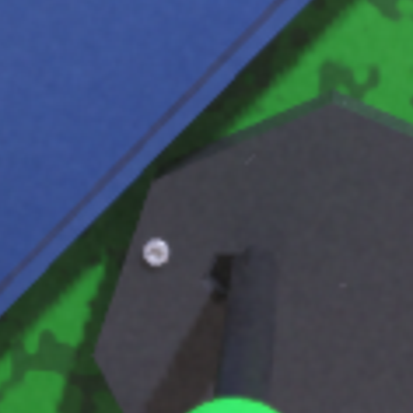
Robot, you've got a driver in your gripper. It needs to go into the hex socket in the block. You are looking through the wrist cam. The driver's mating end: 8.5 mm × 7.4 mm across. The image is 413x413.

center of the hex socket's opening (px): (230, 280)
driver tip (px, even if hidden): (256, 266)
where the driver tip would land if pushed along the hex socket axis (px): (257, 261)
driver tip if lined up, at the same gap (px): (229, 285)
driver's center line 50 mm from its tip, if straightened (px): (240, 363)
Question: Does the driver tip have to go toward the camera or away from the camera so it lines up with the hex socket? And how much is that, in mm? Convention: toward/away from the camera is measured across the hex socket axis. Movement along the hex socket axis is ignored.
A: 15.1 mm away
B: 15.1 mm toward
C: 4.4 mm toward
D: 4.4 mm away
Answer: D
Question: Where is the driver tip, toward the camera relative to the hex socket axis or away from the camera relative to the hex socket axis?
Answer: toward
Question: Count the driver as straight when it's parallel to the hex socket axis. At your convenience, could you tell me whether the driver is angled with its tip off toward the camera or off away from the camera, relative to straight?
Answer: Toward
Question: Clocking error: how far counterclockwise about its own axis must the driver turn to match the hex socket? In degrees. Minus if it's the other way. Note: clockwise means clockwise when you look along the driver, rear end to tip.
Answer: 20
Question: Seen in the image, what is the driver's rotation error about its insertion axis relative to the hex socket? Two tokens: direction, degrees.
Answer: clockwise 20
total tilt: 6°
